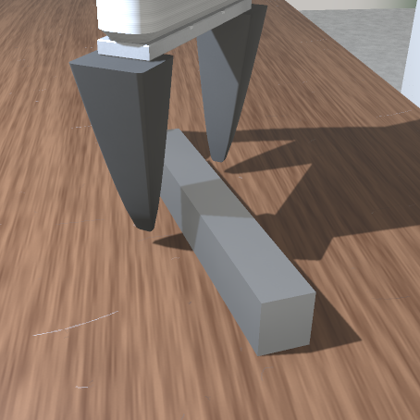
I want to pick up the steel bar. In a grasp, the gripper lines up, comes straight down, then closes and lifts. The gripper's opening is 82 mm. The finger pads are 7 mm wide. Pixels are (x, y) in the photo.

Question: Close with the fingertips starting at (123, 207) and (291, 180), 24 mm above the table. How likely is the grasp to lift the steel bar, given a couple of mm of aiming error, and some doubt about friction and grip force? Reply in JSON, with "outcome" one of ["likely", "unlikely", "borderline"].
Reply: {"outcome": "borderline"}
